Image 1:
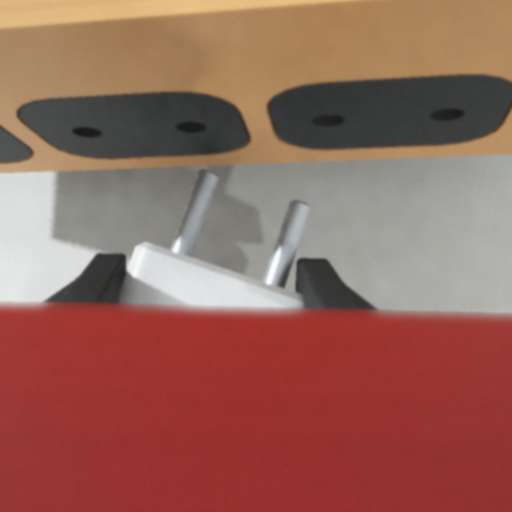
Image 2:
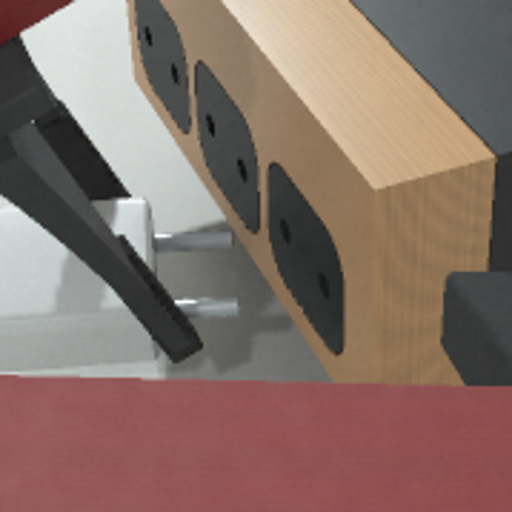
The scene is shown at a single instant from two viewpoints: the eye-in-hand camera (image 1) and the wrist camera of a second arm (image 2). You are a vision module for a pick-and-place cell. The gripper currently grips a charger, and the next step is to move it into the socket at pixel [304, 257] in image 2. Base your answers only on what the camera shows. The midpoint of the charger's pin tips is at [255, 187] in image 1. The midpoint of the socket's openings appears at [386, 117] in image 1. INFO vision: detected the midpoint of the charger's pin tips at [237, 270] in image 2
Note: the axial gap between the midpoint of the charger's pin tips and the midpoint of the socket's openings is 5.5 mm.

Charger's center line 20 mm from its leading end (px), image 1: [222, 283]
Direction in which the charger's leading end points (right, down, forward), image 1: [0.32, -0.94, 0.10]
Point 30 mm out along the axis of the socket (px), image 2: [161, 298]
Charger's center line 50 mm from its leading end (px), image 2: [7, 289]
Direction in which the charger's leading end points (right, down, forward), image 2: [1.00, -0.08, -0.02]
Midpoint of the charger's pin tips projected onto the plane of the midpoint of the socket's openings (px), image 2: [260, 264]
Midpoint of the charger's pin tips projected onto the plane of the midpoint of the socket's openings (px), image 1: [255, 160]

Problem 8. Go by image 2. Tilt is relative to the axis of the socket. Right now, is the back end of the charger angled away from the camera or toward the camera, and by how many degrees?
Away from the camera, 14 degrees

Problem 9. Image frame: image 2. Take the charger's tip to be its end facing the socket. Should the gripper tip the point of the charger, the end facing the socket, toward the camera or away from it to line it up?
Away from it

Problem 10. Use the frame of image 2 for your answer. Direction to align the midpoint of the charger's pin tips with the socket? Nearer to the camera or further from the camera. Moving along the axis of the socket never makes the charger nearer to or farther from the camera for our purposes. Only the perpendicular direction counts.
Nearer

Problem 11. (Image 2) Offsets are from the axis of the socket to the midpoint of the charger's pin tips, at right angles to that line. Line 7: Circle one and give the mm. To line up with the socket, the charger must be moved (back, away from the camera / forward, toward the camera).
Forward, toward the camera, 31.3 mm

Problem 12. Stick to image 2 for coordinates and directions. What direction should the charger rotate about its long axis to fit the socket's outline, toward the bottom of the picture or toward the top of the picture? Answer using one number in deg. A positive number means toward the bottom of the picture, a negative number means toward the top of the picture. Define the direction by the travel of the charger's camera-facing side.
-12

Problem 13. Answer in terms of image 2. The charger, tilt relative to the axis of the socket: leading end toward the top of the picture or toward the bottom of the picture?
Down

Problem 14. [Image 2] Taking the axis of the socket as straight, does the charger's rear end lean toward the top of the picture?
Yes
